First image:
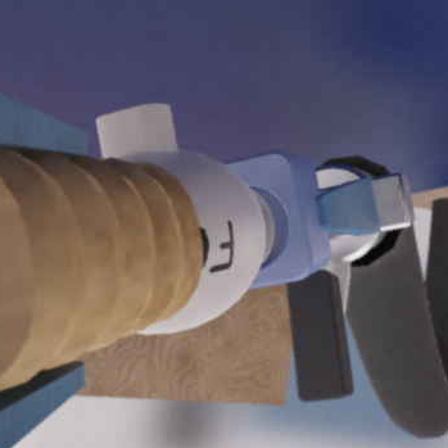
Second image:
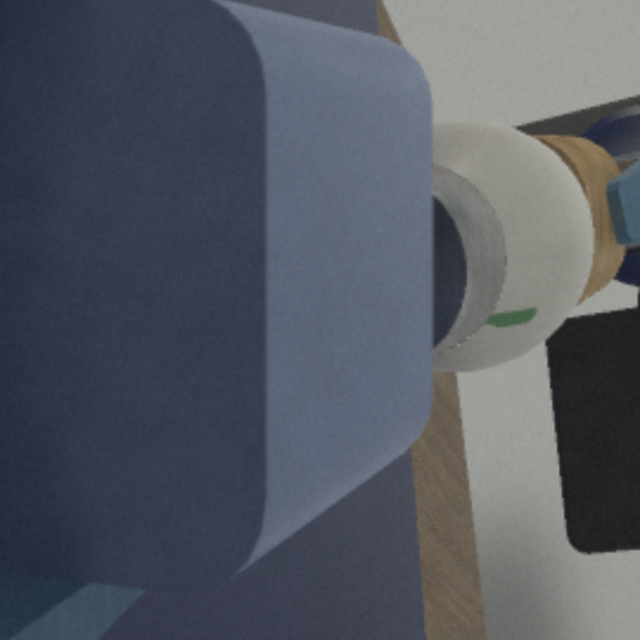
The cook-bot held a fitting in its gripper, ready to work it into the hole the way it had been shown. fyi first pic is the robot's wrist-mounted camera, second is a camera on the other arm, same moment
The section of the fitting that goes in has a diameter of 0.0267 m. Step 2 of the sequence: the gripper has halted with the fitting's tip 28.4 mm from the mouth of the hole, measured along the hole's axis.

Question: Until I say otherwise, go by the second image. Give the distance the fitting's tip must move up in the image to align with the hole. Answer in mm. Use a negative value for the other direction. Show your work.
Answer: Tip at [373, 269], hole at [249, 252]
Gap along the axis ≈ 28.4 mm
Pushed straight in, it lands at [251, 303]
Its miss has a component of 50.0 px down in the image
Scale that way ≈ 10.01 px/mm
Offset = 50.0 / 10.01 = 5.0 mm
Answer: 5.0
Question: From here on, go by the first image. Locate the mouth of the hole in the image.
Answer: [248, 227]
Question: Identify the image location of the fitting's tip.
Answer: [230, 229]
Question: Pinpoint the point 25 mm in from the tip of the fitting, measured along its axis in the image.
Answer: [191, 235]
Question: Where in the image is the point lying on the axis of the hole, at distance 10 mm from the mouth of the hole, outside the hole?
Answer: [237, 228]
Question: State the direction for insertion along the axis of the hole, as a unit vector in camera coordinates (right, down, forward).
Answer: [0.27, -0.01, 0.96]
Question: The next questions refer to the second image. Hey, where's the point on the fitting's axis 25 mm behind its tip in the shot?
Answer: [444, 249]
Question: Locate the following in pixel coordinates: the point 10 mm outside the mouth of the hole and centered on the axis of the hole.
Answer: [299, 243]
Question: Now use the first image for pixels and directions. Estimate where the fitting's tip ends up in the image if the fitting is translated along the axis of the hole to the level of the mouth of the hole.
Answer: [262, 225]
